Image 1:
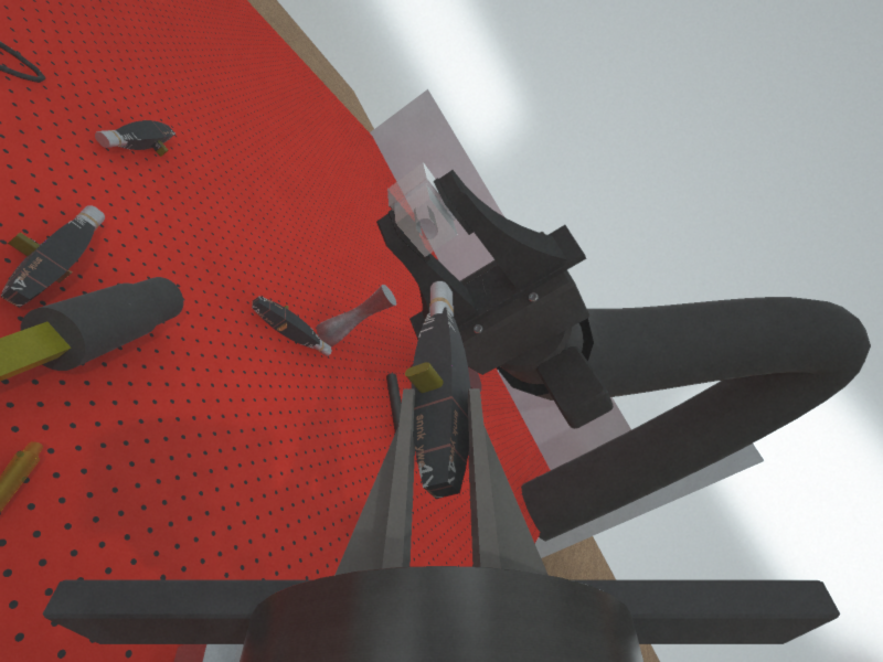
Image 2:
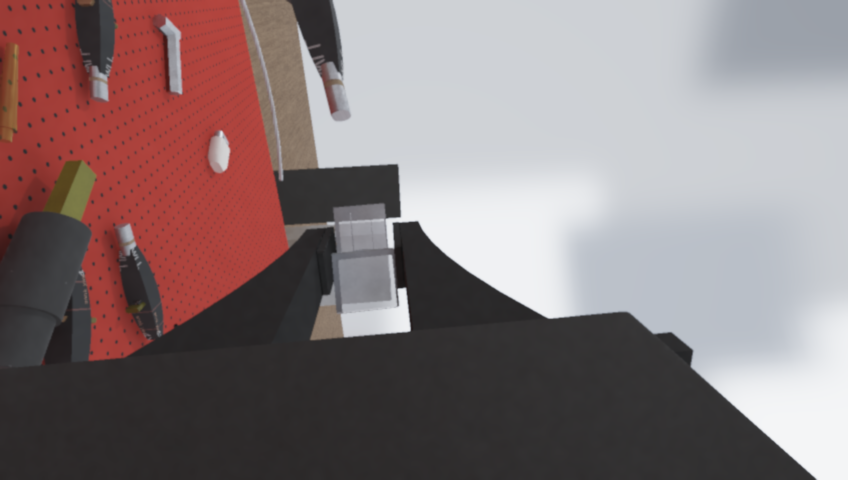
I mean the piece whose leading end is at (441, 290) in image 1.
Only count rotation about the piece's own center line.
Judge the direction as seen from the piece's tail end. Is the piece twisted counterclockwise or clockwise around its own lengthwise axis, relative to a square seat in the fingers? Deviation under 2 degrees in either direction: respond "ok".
Counterclockwise

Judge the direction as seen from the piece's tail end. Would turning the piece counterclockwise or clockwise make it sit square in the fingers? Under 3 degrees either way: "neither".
Clockwise

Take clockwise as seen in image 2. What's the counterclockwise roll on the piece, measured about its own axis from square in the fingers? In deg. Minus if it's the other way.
-26.8

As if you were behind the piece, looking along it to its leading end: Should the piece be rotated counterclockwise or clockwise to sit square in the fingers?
Clockwise

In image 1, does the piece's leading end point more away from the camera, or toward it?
Away
